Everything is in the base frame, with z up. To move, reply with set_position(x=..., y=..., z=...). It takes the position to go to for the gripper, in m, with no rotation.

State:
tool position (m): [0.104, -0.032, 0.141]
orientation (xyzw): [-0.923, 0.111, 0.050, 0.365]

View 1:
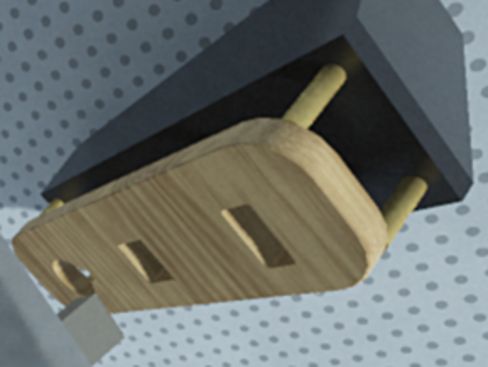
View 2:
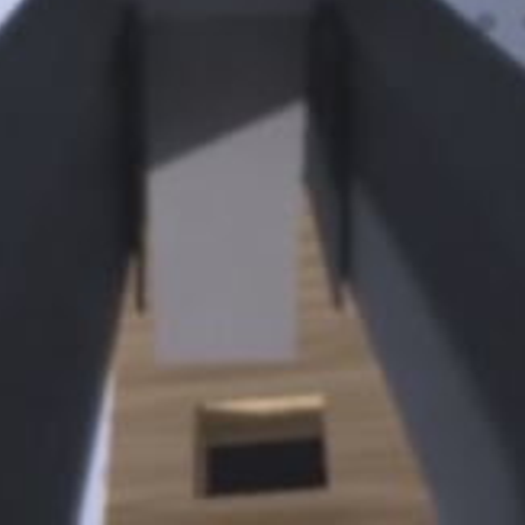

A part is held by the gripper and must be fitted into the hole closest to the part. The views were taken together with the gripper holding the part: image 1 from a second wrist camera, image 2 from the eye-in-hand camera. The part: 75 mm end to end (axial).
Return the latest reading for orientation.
[-0.923, 0.111, 0.050, 0.365]

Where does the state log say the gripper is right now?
[0.104, -0.032, 0.141]
